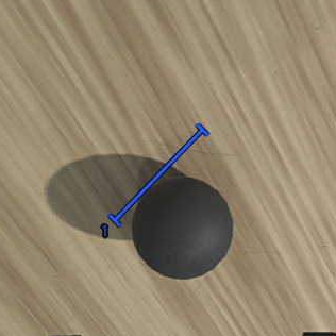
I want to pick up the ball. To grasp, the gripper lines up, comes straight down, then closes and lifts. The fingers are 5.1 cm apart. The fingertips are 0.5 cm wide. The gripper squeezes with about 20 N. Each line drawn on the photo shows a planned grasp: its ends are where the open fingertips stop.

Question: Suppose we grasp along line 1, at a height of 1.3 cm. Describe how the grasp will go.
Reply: A finger catches its edge, and pushes it aside.
